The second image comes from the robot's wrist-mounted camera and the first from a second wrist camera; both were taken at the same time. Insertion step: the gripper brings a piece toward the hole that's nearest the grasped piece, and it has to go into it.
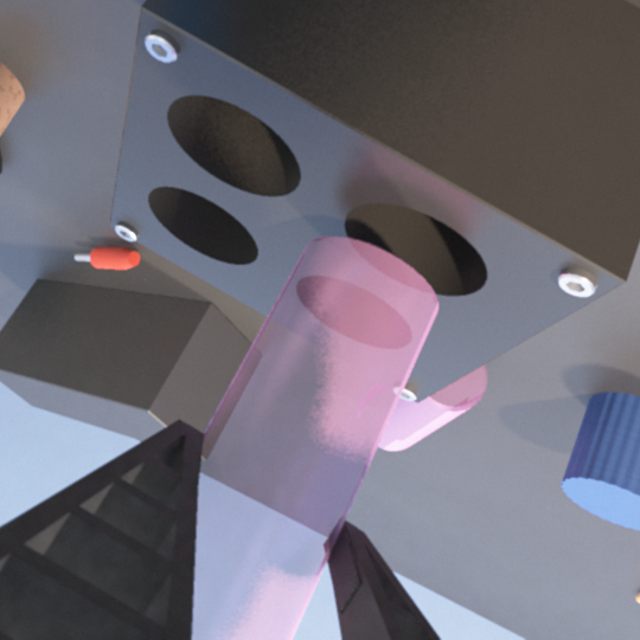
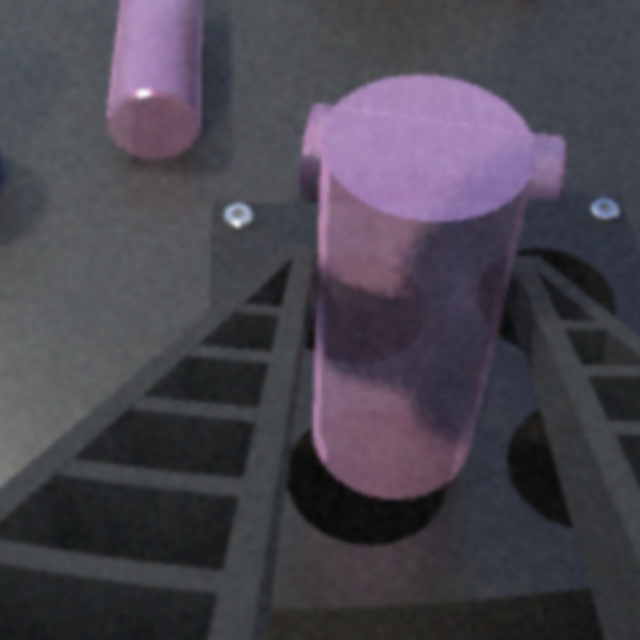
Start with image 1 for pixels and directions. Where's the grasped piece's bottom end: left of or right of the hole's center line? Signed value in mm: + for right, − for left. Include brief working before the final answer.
Tip at (371, 277), hole at (413, 251)
Gap along the axis ≈ 6.7 mm
Pushed straight in, it lands at (385, 249)
Its miss has a component of 26.5 px left
Scale that way ≈ 5.31 px/mm
Offset = 26.5 / 5.31 = 5.0 mm
Answer: -5.0

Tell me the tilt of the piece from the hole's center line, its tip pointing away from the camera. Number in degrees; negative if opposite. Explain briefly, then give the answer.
If it were straight, the piece would be seen about 64° from end-on
It's seen about 64° from end-on
Its back end leans 64 - 64 = 0°
Answer: 0

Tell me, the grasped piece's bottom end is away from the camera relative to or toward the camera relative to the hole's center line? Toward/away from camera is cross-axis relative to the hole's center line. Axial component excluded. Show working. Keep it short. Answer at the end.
Image 1: tip at (371, 277), hole at (413, 251)
Image 2: tip at (392, 433), hole at (367, 475)
Let g be the gap along the axis, d the offset away from image 1's camera, and s the offset to the right in image 1
s ≈ -5.0 mm
In image 1 it looks 7.8 mm out along the axis: 0.88 g + 0.48 d + 0.01 s = 7.8
In image 2 it looks 7.9 mm out along the axis: 0.49 g + 0.83 d - 0.26 s = 7.9
Solving: g = 6.8 mm, d = 4.0 mm
Answer: away
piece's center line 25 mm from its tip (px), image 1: (315, 390)
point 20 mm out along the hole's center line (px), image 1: (371, 340)
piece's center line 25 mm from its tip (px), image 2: (402, 353)
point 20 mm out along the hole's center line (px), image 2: (373, 417)
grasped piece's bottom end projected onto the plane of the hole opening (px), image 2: (389, 452)

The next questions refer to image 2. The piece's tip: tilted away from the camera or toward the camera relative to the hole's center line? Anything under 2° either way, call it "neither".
neither
